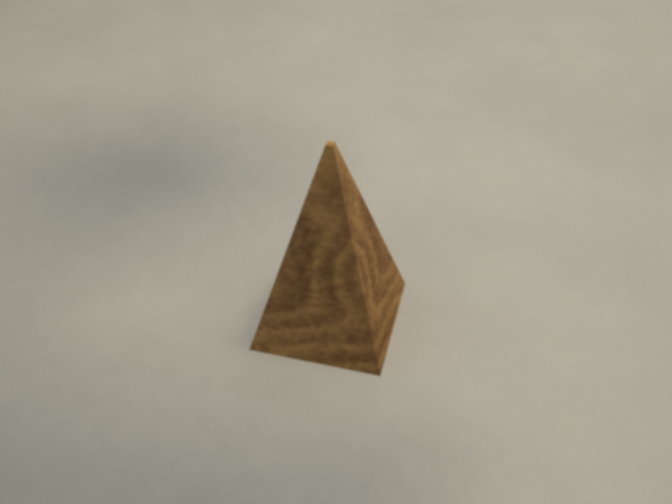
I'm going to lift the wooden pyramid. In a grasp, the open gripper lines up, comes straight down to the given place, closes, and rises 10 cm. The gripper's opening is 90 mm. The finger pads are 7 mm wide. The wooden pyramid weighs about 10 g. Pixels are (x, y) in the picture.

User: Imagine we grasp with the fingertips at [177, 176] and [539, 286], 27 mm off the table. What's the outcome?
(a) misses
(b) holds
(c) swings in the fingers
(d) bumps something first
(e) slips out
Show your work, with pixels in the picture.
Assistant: Way in: clear.
The fingers overlap it by 23 mm from their tips.
Width at the pads: 16 mm
Once gripped, the pads press on it about 20° from head-on.
Weight: about 10 g
Center of mass: [331, 275], 2 mm horizontally from the middle of where it's gripped
The pads can hold that.
Answer: b
